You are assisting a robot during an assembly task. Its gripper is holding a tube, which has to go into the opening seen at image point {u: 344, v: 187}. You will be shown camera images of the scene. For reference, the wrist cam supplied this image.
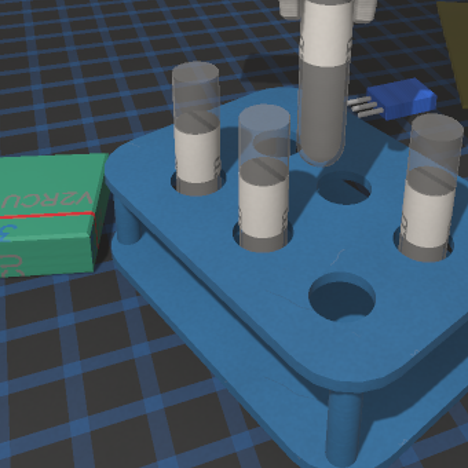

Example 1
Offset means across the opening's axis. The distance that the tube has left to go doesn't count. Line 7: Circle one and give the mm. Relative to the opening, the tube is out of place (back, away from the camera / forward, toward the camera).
Forward, toward the camera, 8.5 mm
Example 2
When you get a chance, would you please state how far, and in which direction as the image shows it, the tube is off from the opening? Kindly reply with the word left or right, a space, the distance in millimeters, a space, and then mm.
left 4.8 mm
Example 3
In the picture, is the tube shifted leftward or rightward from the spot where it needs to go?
It's shifted leftward.
